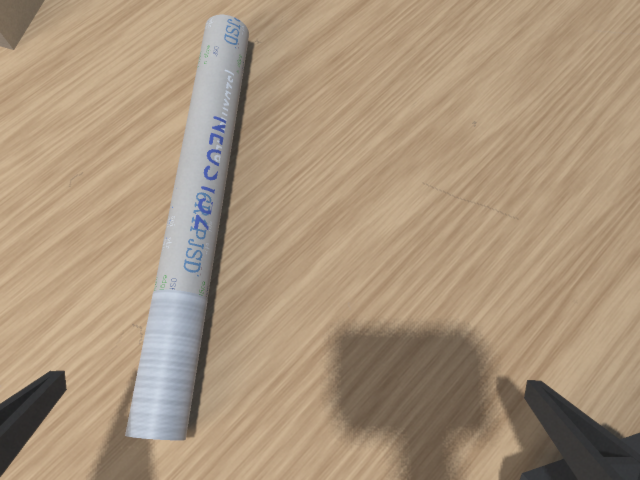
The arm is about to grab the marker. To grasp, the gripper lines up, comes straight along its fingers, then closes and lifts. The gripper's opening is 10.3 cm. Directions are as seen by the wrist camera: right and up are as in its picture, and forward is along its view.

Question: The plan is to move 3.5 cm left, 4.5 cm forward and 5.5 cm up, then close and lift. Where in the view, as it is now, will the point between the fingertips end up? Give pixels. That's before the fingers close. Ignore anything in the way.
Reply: (193, 168)

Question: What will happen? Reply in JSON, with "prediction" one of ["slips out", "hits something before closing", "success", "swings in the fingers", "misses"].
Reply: {"prediction": "slips out"}

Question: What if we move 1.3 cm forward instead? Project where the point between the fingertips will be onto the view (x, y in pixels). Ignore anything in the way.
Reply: (301, 369)

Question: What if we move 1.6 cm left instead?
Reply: (229, 384)

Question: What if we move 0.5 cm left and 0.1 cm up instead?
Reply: (275, 380)

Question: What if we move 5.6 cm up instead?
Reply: (299, 132)

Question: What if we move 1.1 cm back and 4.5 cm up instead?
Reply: (296, 180)

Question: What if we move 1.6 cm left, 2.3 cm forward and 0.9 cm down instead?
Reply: (244, 393)

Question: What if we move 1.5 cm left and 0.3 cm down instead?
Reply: (230, 398)
